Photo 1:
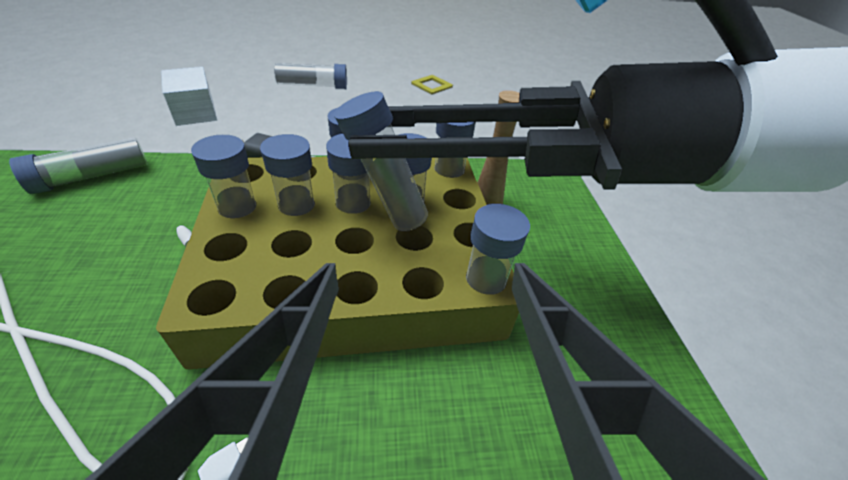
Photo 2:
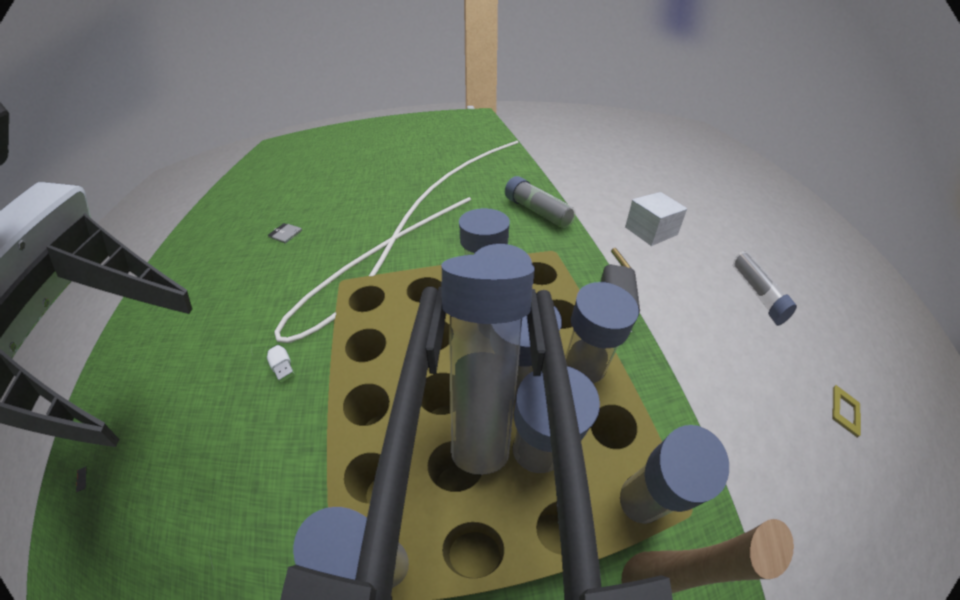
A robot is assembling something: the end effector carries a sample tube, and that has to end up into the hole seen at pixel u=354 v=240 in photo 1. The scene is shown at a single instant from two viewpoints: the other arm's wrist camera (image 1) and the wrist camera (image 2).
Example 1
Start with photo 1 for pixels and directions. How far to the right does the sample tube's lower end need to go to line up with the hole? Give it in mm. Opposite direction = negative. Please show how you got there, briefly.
Lower end at [411, 219], hole at [354, 240]
Gap along the axis ≈ 5.6 mm
Pushed straight in, it lands at [410, 225]
Its miss has a component of 56.1 px to the right
Scale that way ≈ 1.51 px/mm
Offset = 56.1 / 1.51 = 37.2 mm
So: -37.2
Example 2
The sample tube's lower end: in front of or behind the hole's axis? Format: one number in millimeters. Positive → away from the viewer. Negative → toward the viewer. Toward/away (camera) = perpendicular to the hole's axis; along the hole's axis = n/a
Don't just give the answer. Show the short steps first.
Photo 1: lower end at [411, 219], hole at [354, 240]
Photo 2: lower end at [480, 454], hole at [441, 393]
Let g be the gap along the axis, d the offset away from photo 1's camera, and s the offset to the right in photo 1
s ≈ 37.2 mm
In photo 1 it looks 11.5 mm out along the axis: 0.72 g + 0.69 d - 0.07 s = 11.5
In photo 2 it looks 11.3 mm across the axis (right is positive): 1.0 d - 0.09 s = 11.3
Solving: g = 5.6 mm, d = 14.6 mm
So: 14.6
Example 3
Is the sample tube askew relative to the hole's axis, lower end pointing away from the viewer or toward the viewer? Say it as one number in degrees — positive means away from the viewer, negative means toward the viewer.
-5
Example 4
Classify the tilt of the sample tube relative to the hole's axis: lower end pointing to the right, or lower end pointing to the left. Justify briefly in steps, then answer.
Lower end at [411, 219]
50 mm back along its center line: [382, 156]
If it were straight, that would be at [415, 155]
The difference has a component of 32.9 px to the left
At about 1.69 px/mm, that's 32.9 / 1.69 = 19.5 mm
Its back end leans asin(19.5 / 50) = 23° that way, so its lower end points to the right
So: right
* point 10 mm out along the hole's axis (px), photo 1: [353, 228]
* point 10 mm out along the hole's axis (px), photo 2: [439, 382]
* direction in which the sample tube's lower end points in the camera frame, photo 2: [-0.03, 0.93, 0.36]
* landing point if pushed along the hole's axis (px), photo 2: [480, 458]
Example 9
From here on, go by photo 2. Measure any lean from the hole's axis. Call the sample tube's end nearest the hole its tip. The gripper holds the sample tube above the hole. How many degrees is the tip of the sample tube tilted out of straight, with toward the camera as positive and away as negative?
+23°
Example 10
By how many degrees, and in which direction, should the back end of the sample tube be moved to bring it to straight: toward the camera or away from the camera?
23°, toward the camera
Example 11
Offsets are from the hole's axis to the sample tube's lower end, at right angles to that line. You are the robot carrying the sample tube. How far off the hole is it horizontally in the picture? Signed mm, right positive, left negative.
+14.3 mm
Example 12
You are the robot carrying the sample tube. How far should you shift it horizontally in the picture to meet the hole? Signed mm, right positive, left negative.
-14.3 mm
